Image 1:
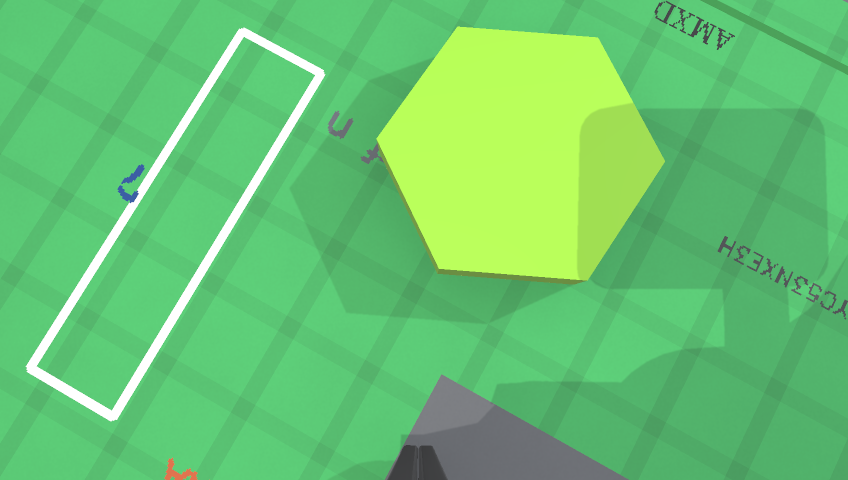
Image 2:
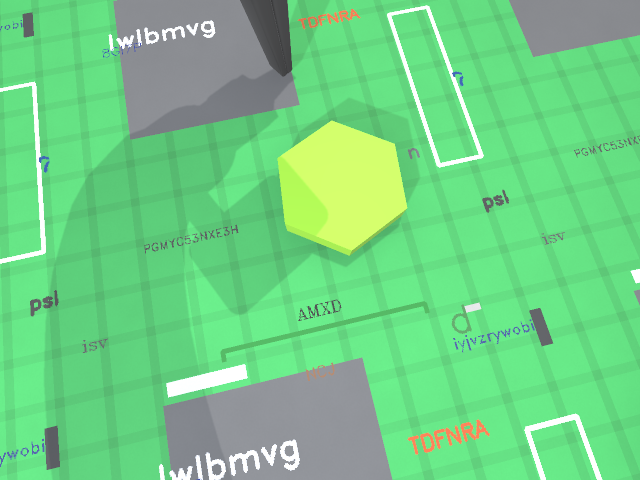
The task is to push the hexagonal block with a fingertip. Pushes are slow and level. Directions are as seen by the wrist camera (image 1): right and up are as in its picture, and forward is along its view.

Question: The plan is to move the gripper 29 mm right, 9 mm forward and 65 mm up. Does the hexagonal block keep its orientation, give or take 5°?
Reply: No

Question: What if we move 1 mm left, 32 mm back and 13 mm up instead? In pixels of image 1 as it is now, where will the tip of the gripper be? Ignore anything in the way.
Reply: (412, 461)
